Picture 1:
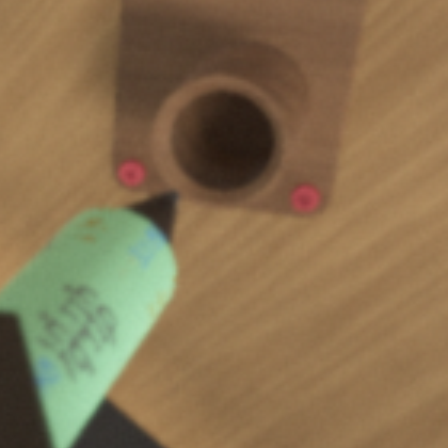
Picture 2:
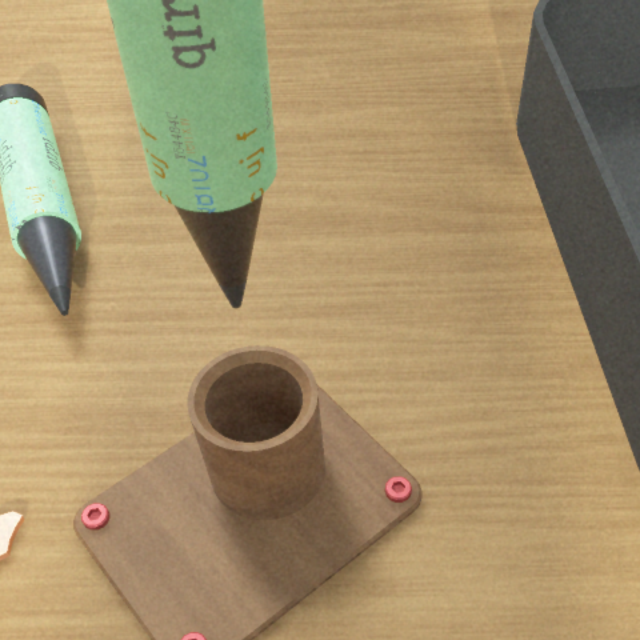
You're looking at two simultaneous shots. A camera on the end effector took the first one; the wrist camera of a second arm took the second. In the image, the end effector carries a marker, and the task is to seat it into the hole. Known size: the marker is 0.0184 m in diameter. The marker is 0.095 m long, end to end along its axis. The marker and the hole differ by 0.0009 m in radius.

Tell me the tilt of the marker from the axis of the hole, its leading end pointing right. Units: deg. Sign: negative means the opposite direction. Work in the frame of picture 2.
-1
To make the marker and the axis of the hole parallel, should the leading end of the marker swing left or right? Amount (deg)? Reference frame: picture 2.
1° right
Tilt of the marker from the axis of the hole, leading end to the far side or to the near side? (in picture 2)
Far side
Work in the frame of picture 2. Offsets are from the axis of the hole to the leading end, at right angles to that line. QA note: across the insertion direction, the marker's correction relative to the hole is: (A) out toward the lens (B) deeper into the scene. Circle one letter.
B
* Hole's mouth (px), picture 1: (219, 144)
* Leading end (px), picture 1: (173, 194)
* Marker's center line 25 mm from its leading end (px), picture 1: (125, 253)
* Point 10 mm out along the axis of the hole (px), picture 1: (207, 161)
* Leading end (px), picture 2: (236, 304)
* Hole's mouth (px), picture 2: (252, 395)
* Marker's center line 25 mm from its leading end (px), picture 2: (218, 194)
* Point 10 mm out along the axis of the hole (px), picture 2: (246, 365)
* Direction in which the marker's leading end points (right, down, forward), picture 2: [-0.01, 0.57, 0.82]
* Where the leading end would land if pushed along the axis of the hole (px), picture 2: (256, 401)
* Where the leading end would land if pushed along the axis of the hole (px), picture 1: (211, 142)
